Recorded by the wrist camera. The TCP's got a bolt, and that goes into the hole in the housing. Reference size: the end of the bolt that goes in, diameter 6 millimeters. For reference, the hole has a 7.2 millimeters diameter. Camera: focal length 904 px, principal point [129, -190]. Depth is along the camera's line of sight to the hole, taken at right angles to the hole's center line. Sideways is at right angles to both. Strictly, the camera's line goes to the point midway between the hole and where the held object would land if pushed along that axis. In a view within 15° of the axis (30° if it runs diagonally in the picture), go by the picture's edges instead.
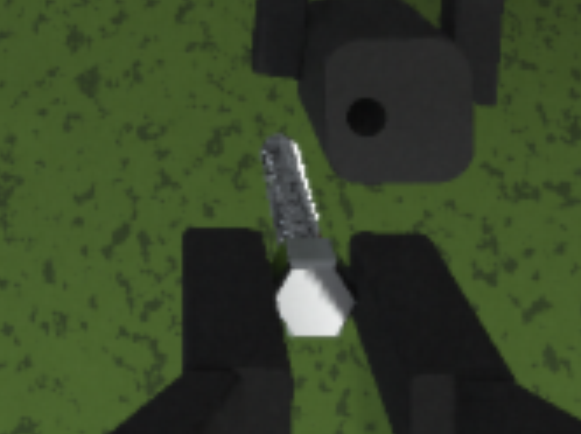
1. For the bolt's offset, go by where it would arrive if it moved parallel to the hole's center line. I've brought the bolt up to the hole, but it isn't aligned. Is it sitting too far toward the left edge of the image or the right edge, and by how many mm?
The left edge, 16.0 mm
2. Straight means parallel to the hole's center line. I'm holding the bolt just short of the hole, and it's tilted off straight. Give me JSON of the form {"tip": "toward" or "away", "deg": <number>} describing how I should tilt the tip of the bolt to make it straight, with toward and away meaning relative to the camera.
{"tip": "away", "deg": 3}
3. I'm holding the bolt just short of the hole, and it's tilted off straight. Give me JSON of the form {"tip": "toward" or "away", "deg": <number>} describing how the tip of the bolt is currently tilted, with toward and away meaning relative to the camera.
{"tip": "toward", "deg": 3}
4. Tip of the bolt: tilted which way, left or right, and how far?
2° to the right
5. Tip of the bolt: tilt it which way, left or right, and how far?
2° to the left
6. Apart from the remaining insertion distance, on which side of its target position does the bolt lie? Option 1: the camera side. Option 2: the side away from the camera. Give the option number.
1
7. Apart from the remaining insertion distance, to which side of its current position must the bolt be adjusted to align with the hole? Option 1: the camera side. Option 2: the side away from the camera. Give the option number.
2
